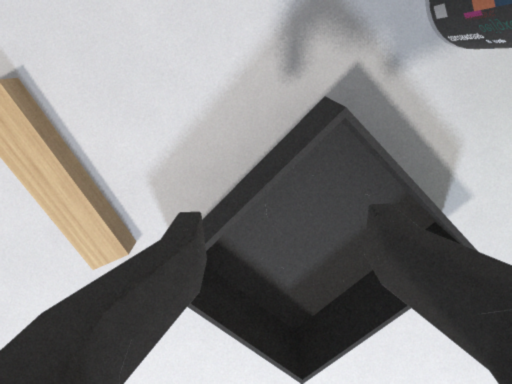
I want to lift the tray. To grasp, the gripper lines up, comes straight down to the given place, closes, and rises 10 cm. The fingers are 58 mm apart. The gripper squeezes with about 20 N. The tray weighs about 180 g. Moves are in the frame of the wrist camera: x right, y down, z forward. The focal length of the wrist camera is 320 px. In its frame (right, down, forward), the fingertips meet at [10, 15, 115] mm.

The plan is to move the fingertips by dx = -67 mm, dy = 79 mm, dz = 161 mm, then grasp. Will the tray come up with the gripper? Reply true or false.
false
